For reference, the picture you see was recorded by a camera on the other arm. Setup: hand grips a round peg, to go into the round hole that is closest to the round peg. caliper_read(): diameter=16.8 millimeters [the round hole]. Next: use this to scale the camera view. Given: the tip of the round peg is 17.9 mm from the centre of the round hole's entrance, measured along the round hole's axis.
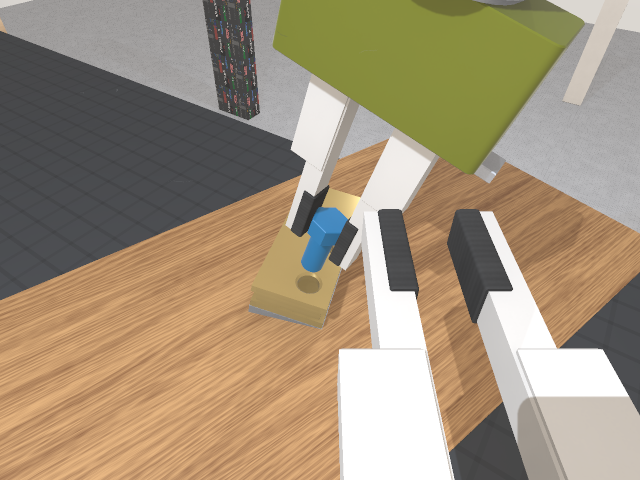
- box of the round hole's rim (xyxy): [297, 273, 319, 291]
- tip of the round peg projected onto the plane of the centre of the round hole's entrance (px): [308, 278]
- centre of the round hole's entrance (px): [308, 282]
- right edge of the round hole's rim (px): [319, 285]
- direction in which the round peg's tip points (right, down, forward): [-0.27, 0.61, 0.74]

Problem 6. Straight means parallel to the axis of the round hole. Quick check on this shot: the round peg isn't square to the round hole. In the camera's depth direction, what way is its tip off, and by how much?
Away from the camera, 3°

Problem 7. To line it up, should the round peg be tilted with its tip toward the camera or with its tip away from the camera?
Tilt it 3° with its tip toward the camera.

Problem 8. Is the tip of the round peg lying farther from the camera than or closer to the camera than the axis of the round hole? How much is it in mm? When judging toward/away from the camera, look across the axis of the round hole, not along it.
farther, 4 mm

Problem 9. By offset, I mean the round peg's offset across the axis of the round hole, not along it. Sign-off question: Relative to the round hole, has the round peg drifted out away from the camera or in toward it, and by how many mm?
Out away from the camera, 4 mm

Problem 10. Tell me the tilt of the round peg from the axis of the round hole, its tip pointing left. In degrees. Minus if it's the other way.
+7

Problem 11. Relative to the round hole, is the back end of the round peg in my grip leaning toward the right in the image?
Yes
